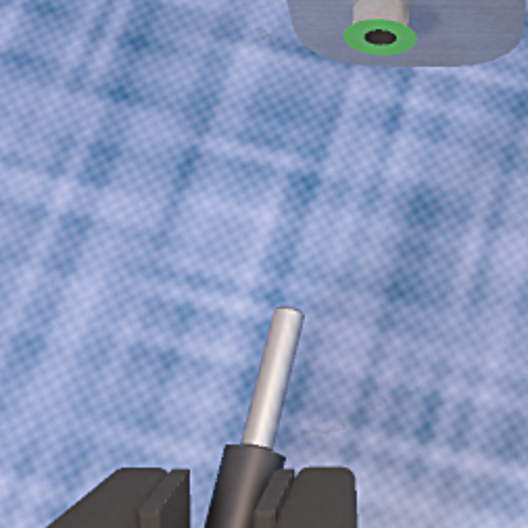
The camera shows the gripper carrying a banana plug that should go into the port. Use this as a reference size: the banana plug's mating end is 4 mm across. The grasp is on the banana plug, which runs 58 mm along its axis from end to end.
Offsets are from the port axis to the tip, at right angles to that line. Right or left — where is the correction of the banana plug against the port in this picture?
Right
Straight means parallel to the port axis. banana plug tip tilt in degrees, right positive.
9
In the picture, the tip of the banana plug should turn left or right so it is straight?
left
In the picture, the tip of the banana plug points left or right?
right
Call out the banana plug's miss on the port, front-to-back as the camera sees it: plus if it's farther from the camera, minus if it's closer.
+3 mm
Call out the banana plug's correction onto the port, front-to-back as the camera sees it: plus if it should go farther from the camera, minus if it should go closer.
-3 mm
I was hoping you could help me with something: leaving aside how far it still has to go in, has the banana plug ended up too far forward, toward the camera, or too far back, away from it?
back
